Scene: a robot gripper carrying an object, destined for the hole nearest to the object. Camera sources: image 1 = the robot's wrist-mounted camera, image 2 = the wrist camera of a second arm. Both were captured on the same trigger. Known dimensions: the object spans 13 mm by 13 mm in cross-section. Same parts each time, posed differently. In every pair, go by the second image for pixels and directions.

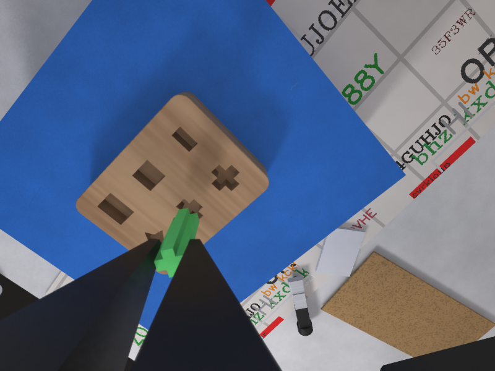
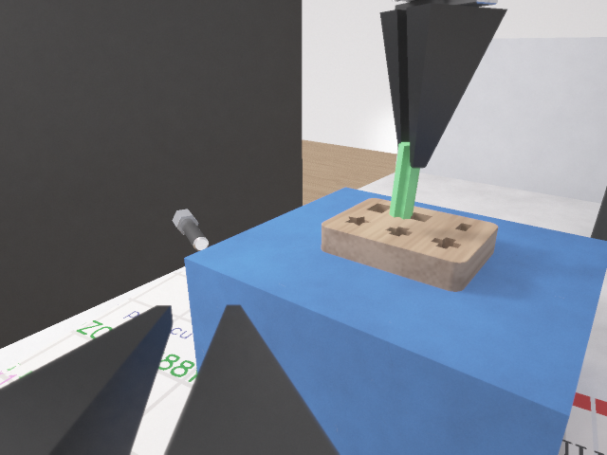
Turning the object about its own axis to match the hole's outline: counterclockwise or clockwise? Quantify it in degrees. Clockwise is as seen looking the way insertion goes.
Counterclockwise, 32°
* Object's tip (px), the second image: x=400, y=215
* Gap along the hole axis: 10.4 mm

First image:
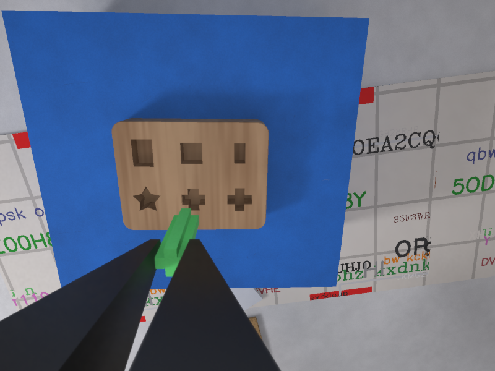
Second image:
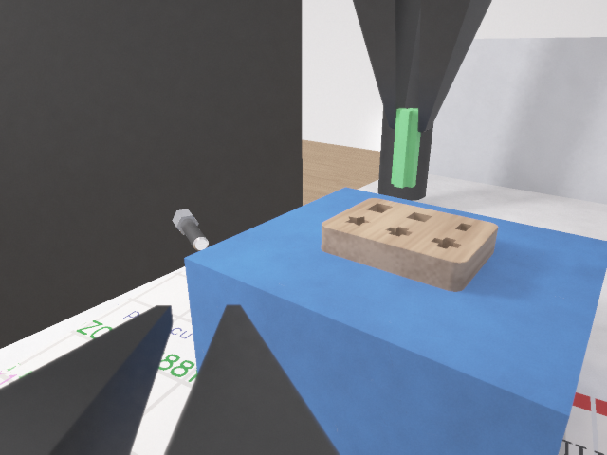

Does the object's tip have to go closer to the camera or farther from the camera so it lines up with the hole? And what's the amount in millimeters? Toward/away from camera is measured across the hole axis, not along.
0.0 mm

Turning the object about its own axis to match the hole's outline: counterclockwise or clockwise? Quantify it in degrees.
0°
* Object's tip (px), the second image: x=403, y=184
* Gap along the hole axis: 29.3 mm
